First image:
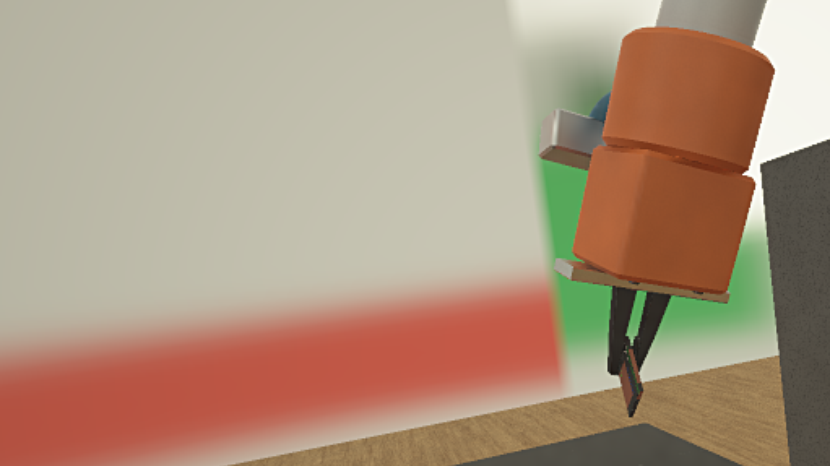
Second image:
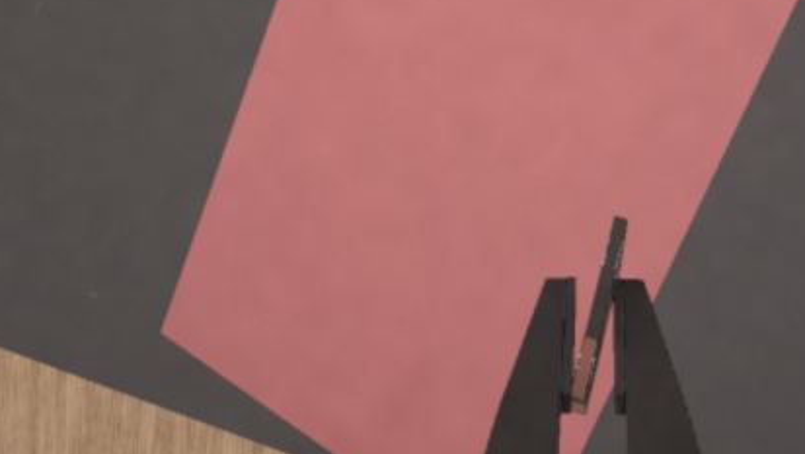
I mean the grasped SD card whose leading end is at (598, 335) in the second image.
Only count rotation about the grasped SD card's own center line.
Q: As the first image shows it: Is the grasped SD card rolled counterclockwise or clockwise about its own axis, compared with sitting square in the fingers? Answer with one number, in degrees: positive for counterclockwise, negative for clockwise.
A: 15
